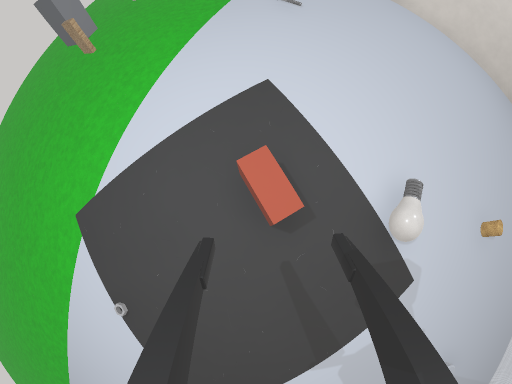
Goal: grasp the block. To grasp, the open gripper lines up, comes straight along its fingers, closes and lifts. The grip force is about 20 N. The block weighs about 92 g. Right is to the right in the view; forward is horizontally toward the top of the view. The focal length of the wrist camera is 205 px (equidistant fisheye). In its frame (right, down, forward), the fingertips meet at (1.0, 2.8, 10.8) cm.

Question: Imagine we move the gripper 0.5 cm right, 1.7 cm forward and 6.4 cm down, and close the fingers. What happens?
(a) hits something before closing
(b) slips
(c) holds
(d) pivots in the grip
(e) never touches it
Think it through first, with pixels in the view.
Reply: Open fingertips: (235, 220) and (310, 218)
Their height above the table: 5.2 cm
Way in: clear.
Between the pads: nothing. They close 0.7 cm short of it.
Answer: e

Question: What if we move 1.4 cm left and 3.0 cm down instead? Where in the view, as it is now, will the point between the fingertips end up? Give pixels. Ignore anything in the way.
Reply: (249, 241)

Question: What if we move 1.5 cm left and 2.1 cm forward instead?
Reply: (247, 205)

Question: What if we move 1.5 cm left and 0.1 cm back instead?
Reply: (246, 245)

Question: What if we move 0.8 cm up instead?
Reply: (276, 243)
